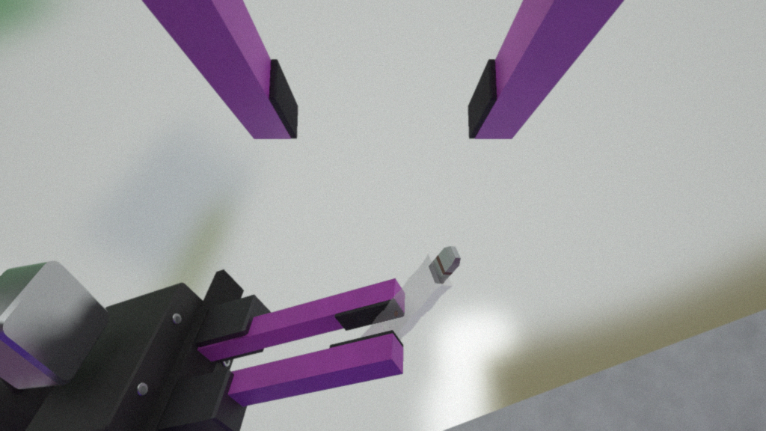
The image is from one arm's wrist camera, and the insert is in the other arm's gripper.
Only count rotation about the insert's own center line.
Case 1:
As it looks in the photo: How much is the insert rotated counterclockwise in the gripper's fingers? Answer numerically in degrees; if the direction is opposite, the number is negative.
20

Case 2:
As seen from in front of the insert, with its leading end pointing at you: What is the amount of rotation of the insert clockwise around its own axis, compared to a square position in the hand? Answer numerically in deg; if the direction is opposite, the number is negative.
-20

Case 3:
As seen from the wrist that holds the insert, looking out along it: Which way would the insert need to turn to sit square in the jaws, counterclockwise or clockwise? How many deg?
counterclockwise, 20°

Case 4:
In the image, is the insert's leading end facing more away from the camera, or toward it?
toward
